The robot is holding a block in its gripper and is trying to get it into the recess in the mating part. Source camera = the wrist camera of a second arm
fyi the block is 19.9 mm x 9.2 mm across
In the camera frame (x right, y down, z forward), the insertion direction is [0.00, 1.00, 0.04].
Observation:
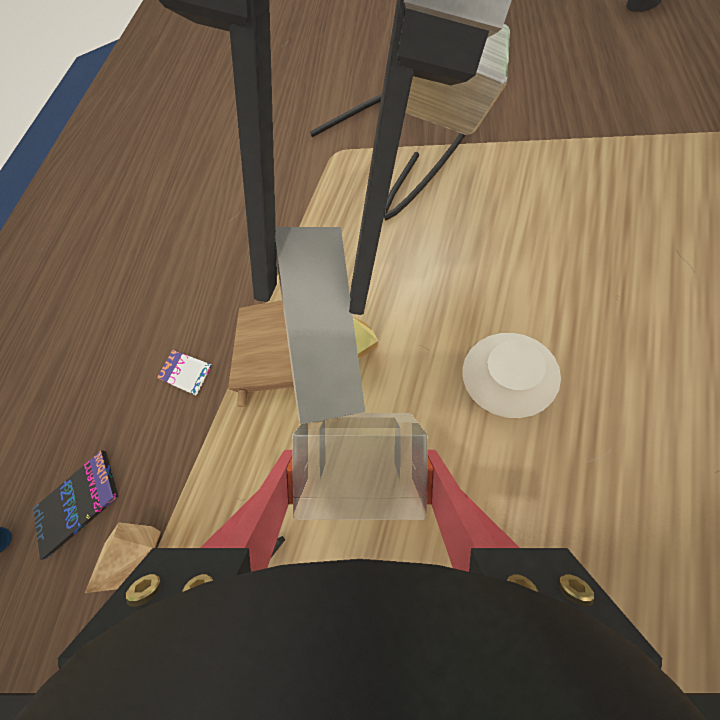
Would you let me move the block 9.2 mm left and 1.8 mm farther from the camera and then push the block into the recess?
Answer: Not yet. That move goes the wrong way. Swing the block's tail end 7° right, pivoting on its leading end. Roll it 17° clockwise, as seen from its tail end. Shift the block 9.2 mm right and 1.8 mm farther from the camera. Then push it straight in.
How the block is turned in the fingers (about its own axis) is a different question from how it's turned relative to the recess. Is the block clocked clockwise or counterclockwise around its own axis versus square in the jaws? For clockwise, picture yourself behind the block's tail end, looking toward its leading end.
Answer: Counterclockwise
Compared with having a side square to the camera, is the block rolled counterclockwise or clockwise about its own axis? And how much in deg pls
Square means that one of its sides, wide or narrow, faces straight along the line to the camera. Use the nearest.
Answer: 9° counterclockwise
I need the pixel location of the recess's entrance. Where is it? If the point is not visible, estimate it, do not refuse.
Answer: (359, 422)
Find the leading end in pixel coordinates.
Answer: (331, 415)
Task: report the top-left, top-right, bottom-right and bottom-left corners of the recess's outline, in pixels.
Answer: (325, 417), (394, 417), (400, 428), (319, 428)
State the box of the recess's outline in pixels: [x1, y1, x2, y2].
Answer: [319, 417, 400, 428]
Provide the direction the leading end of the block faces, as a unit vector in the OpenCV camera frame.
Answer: [0.13, 0.99, 0.02]
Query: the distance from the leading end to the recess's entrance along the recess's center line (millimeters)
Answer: 2.8
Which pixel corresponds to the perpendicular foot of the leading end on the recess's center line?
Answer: (359, 413)
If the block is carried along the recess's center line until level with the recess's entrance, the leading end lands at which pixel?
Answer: (331, 424)
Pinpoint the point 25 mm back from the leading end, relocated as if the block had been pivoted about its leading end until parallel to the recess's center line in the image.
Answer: (330, 335)
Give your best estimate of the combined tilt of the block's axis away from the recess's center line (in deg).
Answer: 8
